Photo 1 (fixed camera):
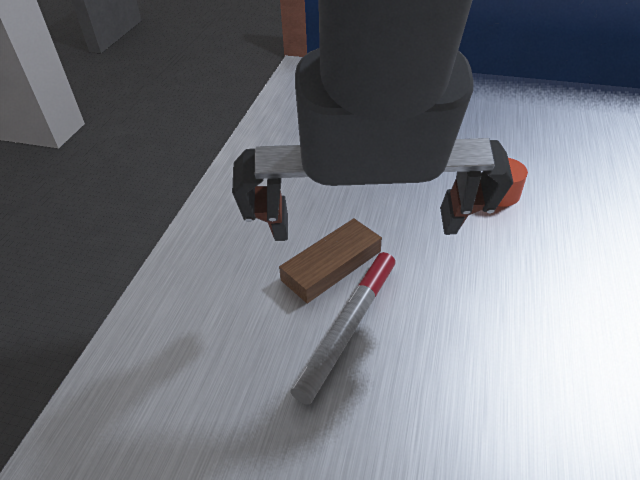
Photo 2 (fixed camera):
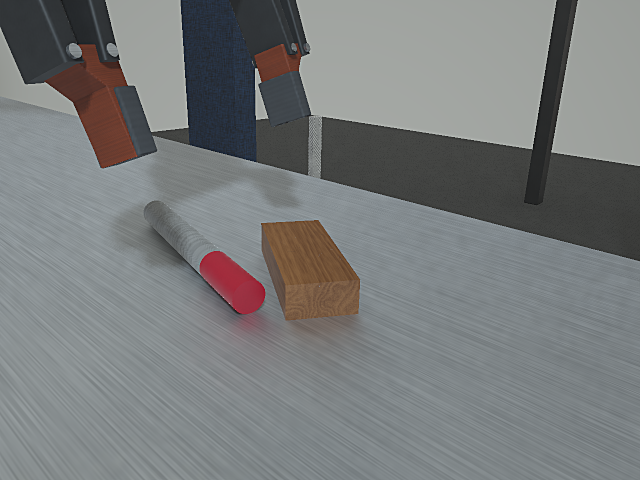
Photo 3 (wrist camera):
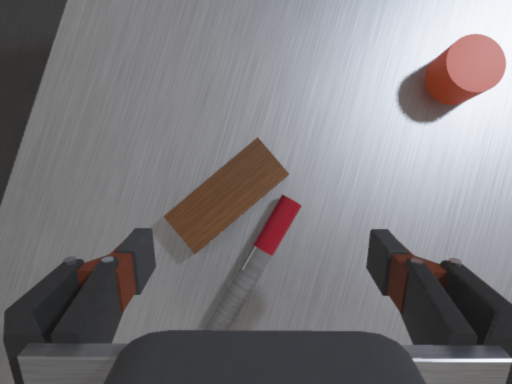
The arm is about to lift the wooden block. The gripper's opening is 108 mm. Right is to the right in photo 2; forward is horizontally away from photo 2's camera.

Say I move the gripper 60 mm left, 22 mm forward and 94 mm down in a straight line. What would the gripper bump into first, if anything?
The table
